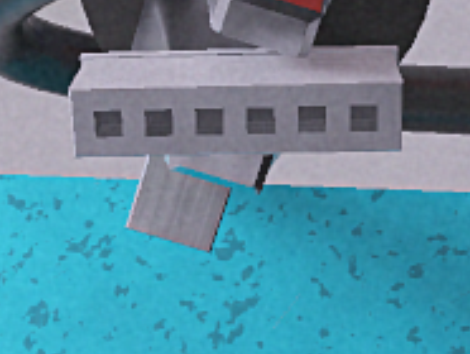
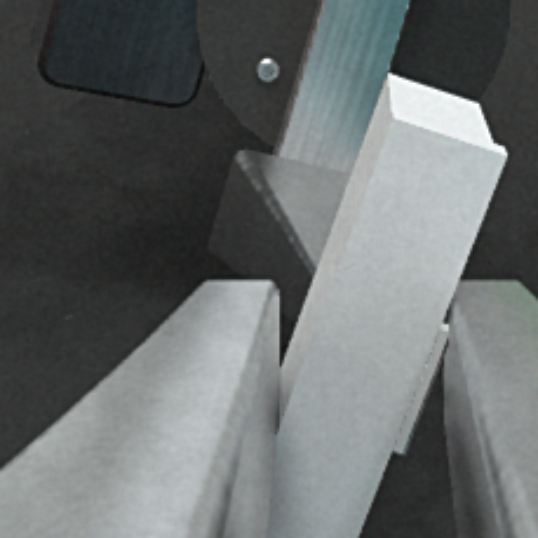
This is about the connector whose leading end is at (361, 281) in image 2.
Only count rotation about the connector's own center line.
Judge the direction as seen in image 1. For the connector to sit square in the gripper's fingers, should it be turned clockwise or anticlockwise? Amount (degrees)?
19.2° clockwise

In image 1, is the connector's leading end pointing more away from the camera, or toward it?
Toward

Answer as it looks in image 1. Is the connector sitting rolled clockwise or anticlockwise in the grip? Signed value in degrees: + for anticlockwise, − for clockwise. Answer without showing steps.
19.2
